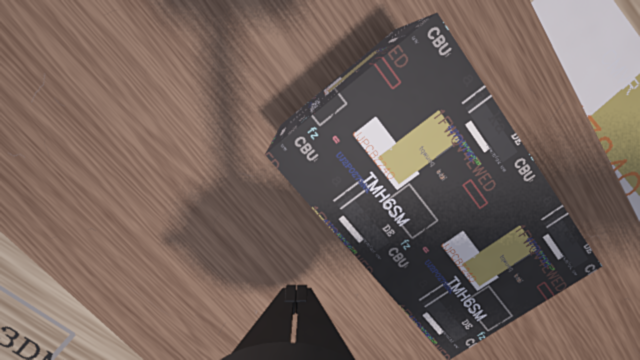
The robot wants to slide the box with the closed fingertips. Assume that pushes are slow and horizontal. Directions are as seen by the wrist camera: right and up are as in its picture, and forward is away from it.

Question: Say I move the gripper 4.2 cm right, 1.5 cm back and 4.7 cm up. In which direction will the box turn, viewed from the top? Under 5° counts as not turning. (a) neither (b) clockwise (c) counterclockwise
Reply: b

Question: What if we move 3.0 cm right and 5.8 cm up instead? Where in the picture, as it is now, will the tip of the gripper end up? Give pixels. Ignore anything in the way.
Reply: [353, 181]

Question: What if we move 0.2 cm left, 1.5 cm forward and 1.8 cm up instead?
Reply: [295, 252]
